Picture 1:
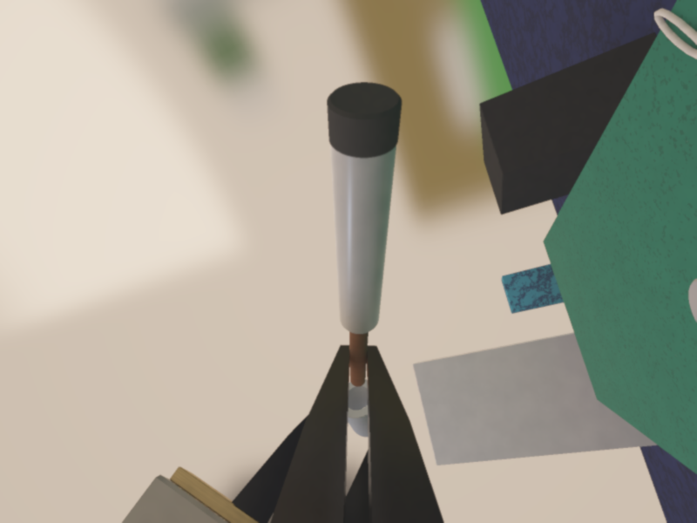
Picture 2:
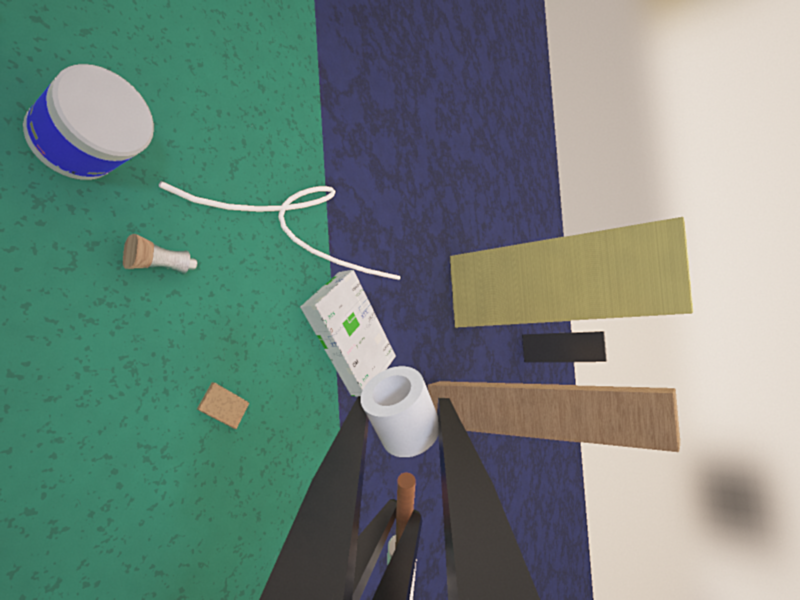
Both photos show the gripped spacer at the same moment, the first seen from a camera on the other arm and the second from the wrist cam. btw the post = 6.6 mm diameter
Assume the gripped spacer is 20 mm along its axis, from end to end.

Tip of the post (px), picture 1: [357, 379]
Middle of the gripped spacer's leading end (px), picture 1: [357, 397]
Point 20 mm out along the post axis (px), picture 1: [357, 396]
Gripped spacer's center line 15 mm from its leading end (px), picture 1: [366, 412]
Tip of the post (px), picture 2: [406, 480]
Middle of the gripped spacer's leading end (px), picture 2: [410, 431]
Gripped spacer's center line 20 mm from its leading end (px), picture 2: [391, 390]
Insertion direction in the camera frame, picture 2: [-0.03, 0.82, 0.57]
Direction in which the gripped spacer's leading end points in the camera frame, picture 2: [0.31, 0.79, 0.54]
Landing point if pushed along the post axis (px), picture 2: [408, 476]
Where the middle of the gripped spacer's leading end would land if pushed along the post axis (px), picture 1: [358, 375]
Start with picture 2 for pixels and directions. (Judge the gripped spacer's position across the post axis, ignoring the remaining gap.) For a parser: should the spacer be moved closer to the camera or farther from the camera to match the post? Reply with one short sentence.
It should be moved closer to the camera.
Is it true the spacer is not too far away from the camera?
No
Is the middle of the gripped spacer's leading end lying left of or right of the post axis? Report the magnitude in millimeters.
Right, 0.4 mm
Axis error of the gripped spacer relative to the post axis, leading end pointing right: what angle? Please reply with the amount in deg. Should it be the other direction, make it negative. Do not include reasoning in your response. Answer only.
19
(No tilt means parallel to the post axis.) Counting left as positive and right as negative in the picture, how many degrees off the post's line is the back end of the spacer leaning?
19°
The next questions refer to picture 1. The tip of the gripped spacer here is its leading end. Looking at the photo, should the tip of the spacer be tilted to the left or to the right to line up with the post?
To the right.
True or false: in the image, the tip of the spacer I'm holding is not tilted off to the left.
False
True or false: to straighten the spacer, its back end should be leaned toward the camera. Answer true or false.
false
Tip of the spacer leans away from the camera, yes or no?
Yes
